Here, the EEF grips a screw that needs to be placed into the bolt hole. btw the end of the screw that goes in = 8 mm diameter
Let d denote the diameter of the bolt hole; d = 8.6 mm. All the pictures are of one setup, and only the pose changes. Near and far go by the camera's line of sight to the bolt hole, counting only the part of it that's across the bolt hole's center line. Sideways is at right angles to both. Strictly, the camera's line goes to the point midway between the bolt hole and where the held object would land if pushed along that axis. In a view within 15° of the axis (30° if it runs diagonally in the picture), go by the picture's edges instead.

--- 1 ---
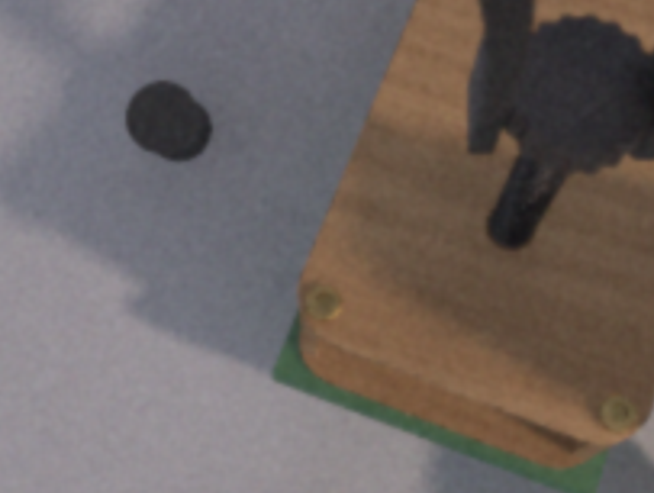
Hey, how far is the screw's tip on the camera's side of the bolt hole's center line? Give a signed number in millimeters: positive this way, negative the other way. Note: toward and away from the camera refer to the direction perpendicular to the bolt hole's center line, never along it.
0.0
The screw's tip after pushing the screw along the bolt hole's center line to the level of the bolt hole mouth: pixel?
(510, 226)
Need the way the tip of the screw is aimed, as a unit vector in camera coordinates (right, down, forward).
[-0.05, 0.34, 0.94]

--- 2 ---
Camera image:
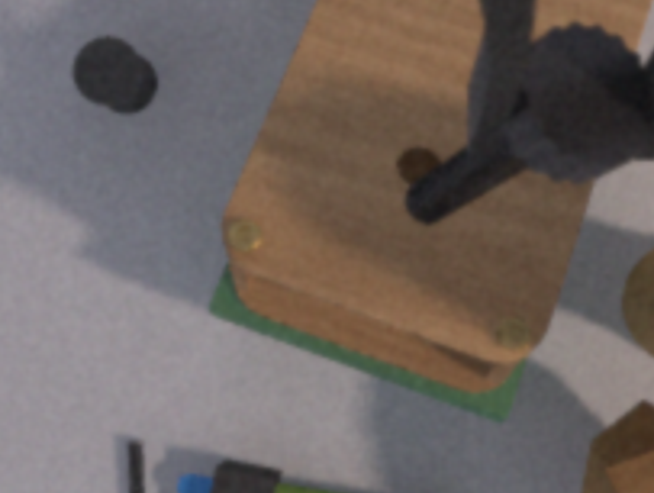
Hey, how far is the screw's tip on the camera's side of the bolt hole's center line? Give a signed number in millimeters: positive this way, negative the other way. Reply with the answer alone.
11.5
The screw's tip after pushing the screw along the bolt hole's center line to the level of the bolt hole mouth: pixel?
(418, 226)
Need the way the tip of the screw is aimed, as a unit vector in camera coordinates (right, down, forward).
[-0.34, 0.24, 0.91]

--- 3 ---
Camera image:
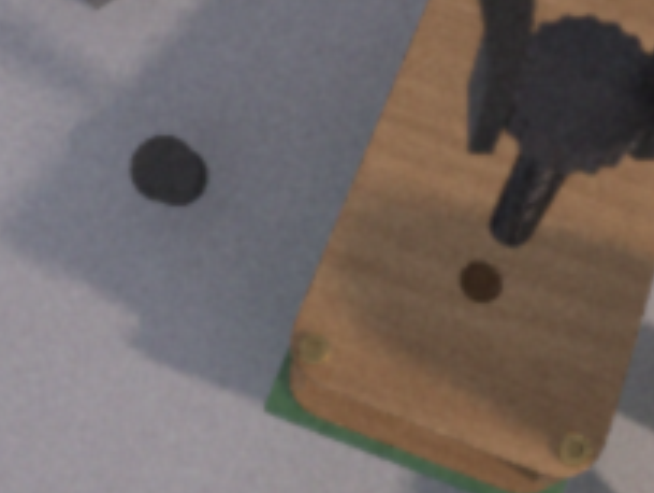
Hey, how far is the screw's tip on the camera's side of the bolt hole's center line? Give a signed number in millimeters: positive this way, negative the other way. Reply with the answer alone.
-2.5
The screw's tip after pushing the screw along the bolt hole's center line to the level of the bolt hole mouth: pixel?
(485, 269)
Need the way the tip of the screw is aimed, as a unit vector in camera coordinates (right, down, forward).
[-0.05, 0.34, 0.94]

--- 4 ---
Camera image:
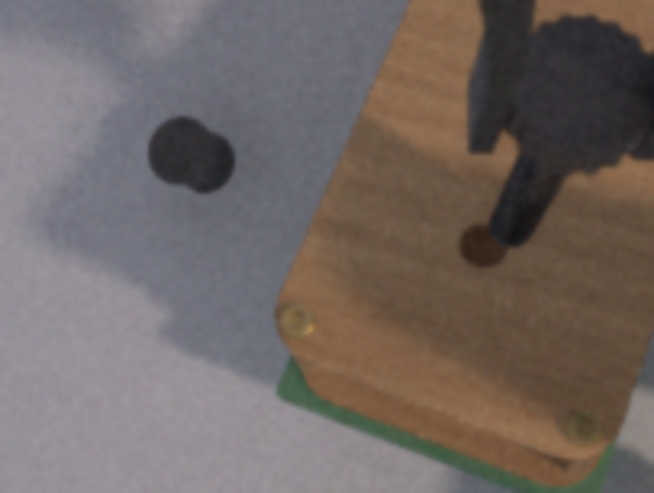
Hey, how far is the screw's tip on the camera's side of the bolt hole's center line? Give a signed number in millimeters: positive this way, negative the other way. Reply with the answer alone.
-2.3
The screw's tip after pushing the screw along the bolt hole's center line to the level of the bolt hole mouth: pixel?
(510, 233)
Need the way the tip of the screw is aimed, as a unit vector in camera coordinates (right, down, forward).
[-0.05, 0.34, 0.94]
